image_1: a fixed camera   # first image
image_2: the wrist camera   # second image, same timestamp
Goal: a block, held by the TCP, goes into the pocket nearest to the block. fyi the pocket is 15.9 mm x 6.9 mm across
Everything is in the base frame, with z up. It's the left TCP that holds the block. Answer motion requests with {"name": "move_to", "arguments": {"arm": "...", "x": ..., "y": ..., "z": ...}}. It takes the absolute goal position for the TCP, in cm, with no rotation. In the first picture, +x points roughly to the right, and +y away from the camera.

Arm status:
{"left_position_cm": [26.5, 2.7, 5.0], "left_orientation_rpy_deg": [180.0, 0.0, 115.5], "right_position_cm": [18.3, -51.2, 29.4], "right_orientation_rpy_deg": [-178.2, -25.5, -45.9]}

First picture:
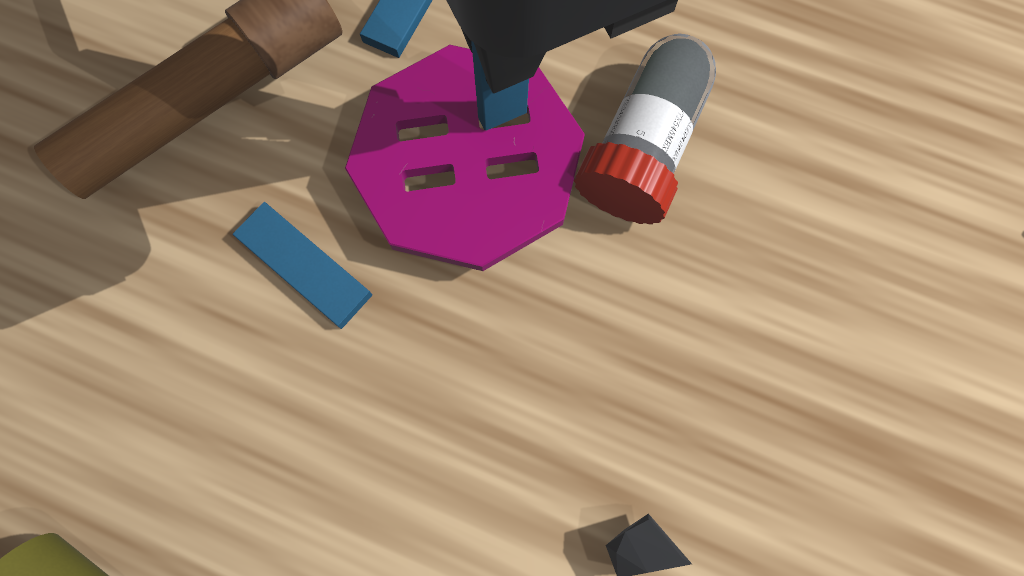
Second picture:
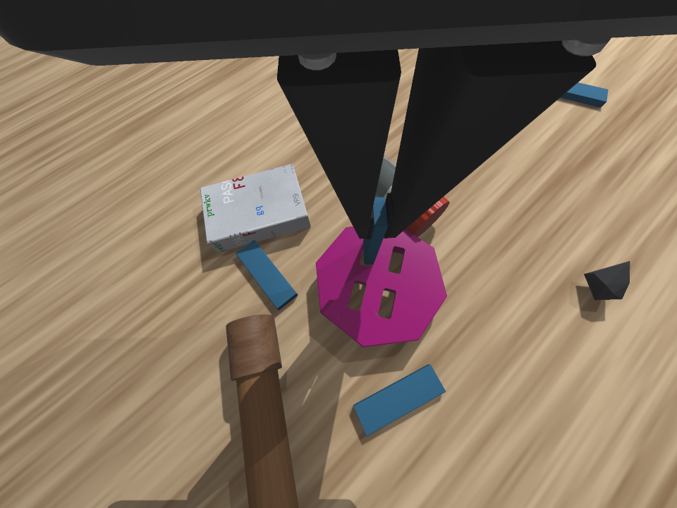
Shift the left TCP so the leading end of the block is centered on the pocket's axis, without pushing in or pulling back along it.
{"name": "move_to", "arguments": {"arm": "left", "x": 26.5, "y": 2.7, "z": 5.0}}
